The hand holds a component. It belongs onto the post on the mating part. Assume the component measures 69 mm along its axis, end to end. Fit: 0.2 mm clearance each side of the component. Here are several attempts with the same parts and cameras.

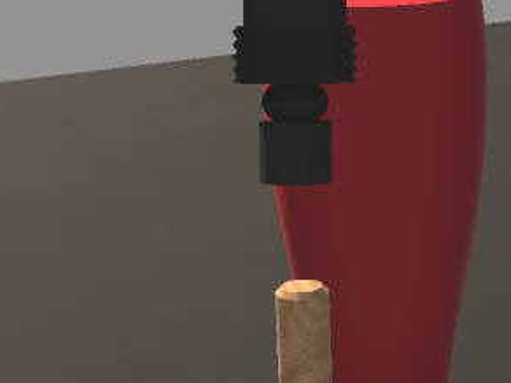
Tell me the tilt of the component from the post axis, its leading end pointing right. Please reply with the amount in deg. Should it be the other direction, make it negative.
-2
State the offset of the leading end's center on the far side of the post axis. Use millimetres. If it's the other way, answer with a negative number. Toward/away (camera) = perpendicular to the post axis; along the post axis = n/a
+2
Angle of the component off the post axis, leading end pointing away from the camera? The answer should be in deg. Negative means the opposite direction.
-9
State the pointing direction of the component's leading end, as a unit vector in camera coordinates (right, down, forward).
[0.01, 1.00, 0.05]

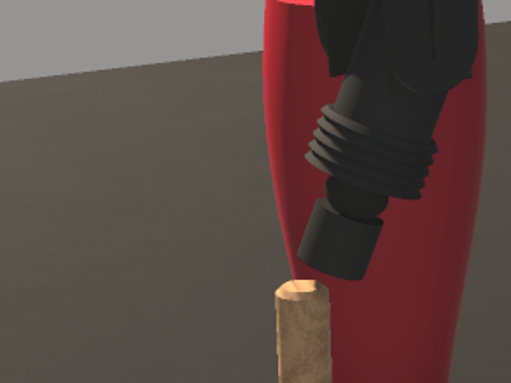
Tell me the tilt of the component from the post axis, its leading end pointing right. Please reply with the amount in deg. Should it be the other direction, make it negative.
-21
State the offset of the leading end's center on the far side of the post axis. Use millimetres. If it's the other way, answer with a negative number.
+5
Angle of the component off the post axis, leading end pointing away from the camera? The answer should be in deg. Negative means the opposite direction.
-2
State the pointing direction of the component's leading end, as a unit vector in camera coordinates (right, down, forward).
[-0.33, 0.93, 0.17]

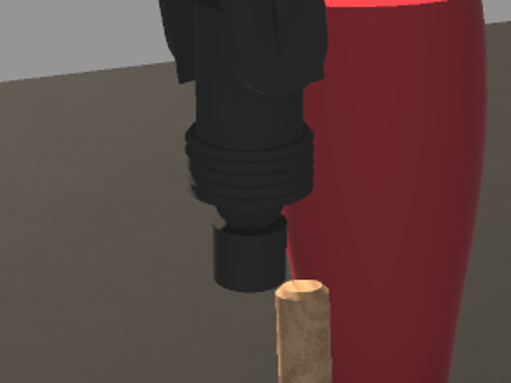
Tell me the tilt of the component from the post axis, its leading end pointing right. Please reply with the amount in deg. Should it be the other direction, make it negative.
-2
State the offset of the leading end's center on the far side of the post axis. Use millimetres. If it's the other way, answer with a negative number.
-6
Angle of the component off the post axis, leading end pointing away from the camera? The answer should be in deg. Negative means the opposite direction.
+8
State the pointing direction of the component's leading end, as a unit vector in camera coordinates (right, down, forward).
[-0.01, 0.94, 0.35]

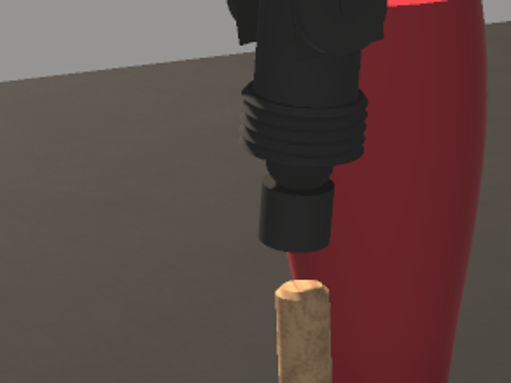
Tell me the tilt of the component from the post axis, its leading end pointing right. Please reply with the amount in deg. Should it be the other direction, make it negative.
-6
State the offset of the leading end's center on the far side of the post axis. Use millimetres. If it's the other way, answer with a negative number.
+1
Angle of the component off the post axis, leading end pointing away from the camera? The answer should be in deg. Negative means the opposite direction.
+5
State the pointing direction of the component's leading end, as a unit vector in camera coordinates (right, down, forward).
[-0.07, 0.95, 0.30]

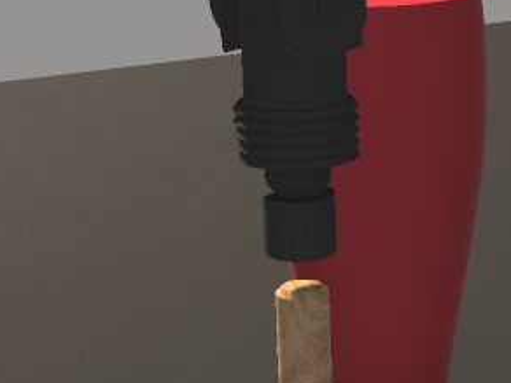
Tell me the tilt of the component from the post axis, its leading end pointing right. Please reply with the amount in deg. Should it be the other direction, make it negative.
0
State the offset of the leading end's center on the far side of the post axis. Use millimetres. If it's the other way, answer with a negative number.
0
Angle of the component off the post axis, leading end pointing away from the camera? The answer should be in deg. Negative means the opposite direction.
0
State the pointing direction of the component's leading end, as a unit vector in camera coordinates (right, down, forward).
[0.03, 0.98, 0.22]

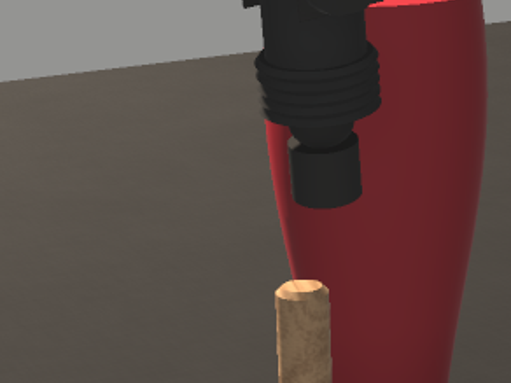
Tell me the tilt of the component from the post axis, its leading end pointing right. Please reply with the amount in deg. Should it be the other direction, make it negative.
+3
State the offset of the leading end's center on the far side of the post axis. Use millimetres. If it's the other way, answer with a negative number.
+13
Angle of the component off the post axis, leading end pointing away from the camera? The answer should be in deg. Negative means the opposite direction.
+9
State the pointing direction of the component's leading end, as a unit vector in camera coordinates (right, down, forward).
[0.08, 0.93, 0.36]

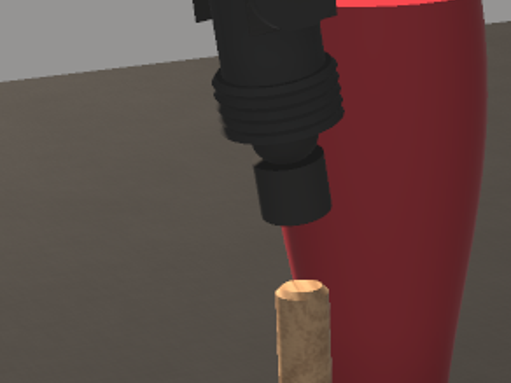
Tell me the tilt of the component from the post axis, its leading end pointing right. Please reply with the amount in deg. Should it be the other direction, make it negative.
+7
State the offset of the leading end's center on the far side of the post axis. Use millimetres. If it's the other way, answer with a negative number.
+5
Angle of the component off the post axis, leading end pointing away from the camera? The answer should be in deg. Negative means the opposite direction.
+8
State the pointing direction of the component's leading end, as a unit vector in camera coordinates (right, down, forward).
[0.15, 0.92, 0.35]

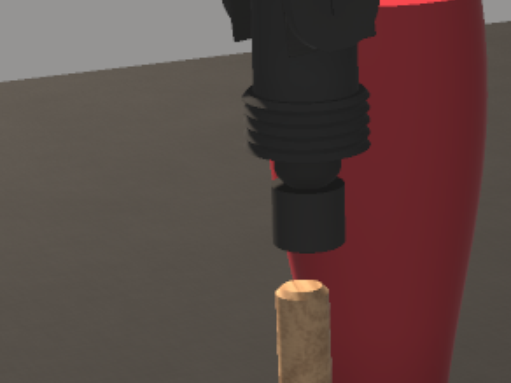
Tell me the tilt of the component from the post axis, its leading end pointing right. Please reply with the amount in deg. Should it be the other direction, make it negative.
-1
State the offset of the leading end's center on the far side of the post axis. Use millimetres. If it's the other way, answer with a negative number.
-3
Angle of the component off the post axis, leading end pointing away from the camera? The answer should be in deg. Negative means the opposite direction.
+2
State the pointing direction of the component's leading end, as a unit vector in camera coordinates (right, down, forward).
[0.02, 0.97, 0.25]
